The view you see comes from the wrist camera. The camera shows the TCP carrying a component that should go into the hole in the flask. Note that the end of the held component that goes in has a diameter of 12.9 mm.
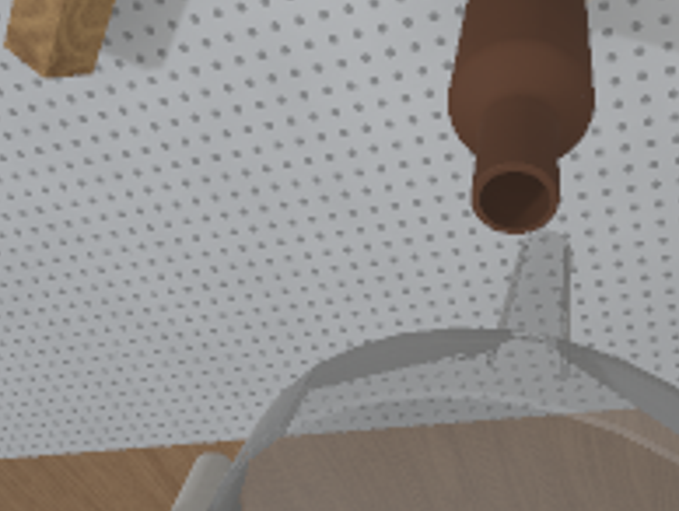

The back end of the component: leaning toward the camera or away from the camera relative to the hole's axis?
toward
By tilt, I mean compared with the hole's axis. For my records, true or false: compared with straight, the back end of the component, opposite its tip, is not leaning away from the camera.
True
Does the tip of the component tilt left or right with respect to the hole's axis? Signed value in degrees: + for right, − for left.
4
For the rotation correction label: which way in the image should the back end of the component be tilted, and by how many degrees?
Right, 4°
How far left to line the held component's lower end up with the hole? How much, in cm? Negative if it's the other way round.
0.66
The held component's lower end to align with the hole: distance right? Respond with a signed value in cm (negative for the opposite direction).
-0.66
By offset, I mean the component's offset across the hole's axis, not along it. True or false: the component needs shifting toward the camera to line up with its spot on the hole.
True
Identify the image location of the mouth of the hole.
[514, 200]
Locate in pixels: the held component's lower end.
[545, 252]
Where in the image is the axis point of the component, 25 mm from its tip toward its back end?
[535, 319]
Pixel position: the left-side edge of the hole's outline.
[479, 200]
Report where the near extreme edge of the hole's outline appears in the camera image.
[515, 171]
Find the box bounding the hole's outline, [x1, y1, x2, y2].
[479, 171, 550, 228]
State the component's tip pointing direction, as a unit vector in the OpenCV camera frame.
[0.21, -0.45, 0.87]
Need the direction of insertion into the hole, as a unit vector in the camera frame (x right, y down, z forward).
[0.13, -0.63, 0.76]
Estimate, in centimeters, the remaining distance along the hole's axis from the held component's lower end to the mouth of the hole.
1.12 cm
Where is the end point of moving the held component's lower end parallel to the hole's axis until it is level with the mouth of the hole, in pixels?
[545, 219]
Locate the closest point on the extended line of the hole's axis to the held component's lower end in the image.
[512, 234]
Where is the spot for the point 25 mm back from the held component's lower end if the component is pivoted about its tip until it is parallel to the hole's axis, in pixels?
[545, 343]
